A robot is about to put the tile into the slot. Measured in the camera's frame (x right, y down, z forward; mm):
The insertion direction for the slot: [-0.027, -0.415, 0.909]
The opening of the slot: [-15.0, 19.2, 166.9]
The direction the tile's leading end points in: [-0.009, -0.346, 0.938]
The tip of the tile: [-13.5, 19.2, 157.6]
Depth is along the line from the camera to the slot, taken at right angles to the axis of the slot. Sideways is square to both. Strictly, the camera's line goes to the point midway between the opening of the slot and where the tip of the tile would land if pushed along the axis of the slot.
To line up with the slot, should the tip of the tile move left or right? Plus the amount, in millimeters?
left, 0.8 mm
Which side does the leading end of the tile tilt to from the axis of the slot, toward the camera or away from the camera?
away
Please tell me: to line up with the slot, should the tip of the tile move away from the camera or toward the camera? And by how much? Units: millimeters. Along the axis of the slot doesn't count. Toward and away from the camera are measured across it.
away, 4.0 mm
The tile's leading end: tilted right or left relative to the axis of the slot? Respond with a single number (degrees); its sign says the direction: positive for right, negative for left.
2
